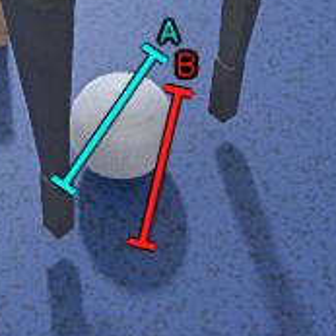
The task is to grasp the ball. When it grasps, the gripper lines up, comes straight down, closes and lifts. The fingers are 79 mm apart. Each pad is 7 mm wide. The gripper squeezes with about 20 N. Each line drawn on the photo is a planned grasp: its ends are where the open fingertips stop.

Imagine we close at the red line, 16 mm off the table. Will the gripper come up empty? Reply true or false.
true
